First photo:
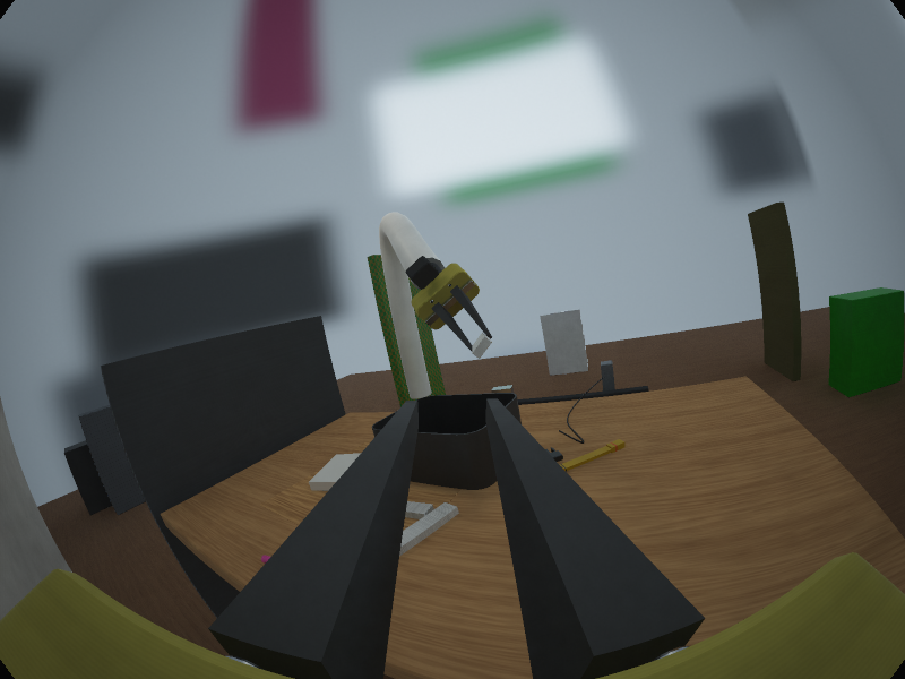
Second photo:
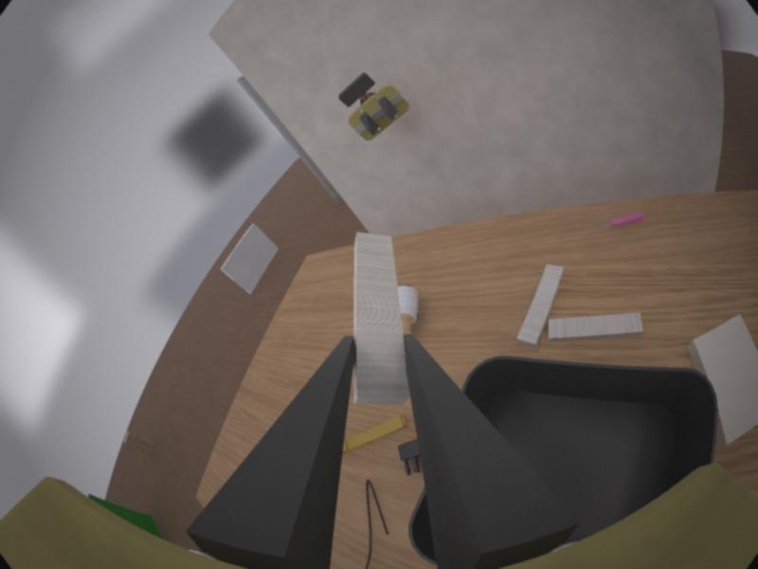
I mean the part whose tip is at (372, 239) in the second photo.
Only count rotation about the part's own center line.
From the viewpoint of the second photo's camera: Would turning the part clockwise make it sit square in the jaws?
No
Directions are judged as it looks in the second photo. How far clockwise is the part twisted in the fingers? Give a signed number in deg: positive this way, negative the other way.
12
